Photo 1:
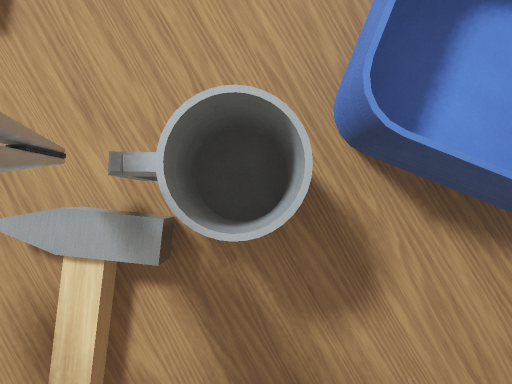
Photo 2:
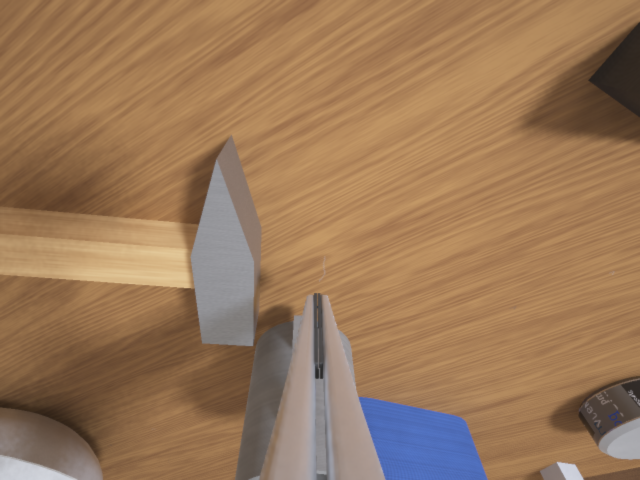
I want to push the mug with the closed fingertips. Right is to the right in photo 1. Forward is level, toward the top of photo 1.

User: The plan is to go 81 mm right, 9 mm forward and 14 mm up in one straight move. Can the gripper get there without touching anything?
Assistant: No.
